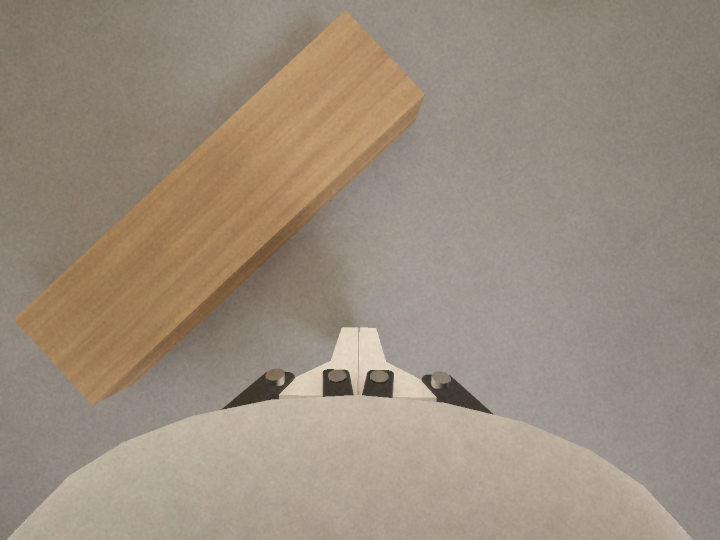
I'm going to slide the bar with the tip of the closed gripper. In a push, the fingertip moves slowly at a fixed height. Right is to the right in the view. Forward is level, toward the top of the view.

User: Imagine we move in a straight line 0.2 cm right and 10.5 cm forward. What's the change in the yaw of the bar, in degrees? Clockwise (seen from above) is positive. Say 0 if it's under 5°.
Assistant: -22

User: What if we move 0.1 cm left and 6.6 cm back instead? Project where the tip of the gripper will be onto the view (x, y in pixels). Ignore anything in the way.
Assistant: [356, 538]
